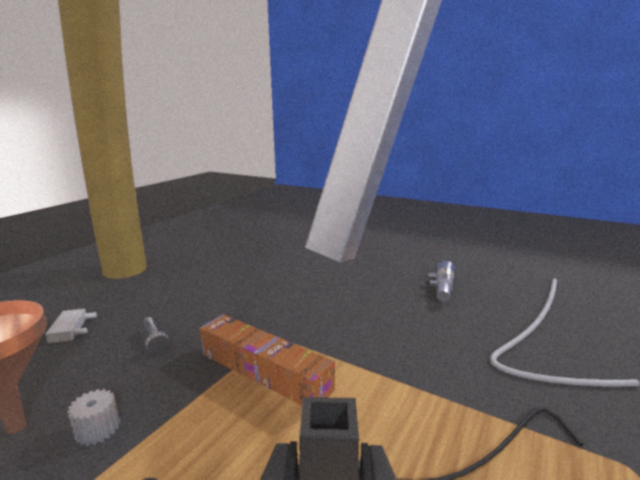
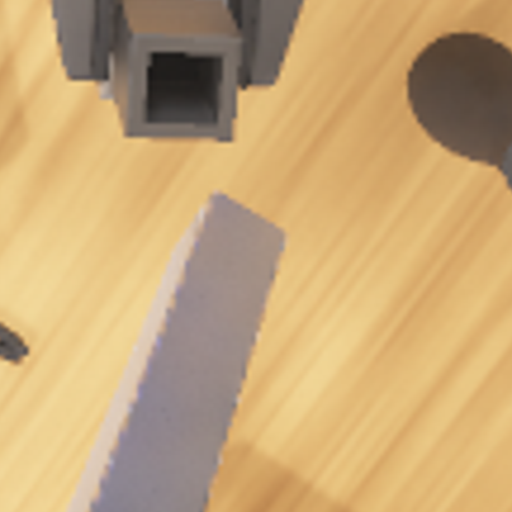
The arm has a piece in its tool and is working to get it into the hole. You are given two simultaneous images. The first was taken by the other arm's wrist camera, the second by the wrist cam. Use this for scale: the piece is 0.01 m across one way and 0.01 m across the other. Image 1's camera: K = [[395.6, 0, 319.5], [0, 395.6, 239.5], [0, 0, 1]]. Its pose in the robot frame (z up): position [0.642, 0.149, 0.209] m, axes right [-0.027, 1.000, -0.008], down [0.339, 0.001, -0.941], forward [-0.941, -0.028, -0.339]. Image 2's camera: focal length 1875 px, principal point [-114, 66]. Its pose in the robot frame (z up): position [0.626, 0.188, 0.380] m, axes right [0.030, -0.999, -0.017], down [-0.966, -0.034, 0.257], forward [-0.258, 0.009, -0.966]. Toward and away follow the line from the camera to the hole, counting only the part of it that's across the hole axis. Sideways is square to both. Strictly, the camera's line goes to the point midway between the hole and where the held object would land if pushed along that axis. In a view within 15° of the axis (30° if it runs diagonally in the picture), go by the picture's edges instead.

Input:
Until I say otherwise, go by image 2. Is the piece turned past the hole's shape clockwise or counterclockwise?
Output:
clockwise

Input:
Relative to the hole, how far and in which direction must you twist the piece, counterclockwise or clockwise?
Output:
Twist it 26° counterclockwise.

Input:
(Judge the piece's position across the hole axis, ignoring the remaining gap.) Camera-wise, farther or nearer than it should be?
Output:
Farther

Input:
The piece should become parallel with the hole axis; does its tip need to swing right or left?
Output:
left

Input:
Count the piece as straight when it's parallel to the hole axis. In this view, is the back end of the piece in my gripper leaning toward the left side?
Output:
Yes

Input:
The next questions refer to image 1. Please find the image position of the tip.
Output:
[330, 252]

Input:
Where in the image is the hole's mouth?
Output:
[329, 415]

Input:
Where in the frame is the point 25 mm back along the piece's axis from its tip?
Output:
[362, 154]

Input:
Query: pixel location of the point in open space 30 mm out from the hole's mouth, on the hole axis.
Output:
[329, 316]

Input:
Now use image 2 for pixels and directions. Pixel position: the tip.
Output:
[230, 242]

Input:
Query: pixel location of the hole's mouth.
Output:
[183, 88]

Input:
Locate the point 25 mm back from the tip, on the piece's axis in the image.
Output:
[191, 350]

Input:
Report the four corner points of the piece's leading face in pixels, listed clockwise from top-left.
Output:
[214, 188], [290, 233], [245, 295], [172, 250]

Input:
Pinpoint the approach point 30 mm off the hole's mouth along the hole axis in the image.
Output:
[214, 164]

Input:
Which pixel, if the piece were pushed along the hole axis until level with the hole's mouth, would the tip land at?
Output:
[181, 115]

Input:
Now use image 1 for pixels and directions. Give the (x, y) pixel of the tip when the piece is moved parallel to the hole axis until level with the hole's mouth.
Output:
[329, 405]
